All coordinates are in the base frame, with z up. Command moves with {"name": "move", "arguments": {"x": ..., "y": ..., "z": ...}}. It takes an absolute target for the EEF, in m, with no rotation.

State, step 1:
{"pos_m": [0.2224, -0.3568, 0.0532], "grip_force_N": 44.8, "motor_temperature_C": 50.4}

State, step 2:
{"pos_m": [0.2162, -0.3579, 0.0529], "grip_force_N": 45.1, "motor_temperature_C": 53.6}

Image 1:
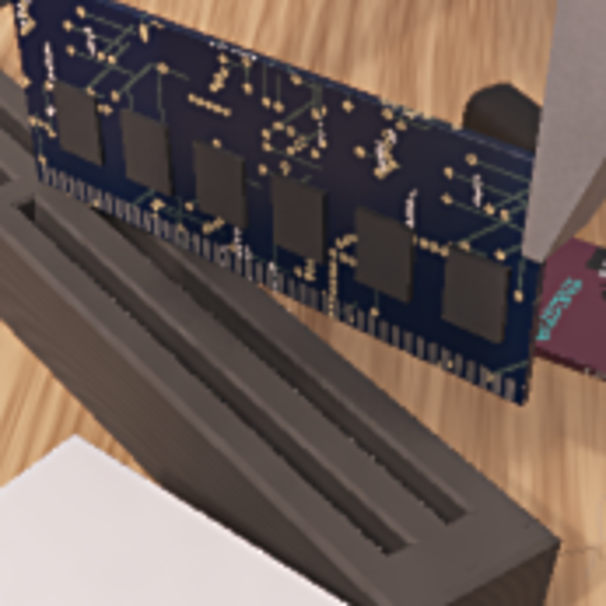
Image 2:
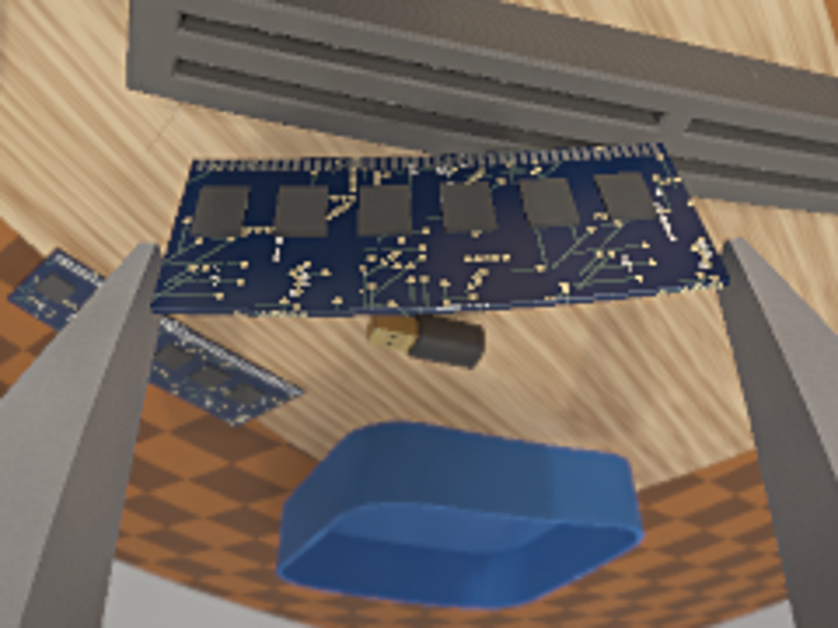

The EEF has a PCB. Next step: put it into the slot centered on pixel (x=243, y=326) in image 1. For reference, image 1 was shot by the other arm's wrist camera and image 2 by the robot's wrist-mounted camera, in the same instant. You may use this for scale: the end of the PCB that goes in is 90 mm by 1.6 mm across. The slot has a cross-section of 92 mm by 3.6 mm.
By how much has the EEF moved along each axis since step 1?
[-0.0062, -0.0011, -0.0003]
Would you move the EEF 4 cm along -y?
{"name": "move", "arguments": {"x": 0.2162, "y": -0.3979, "z": 0.0529}}
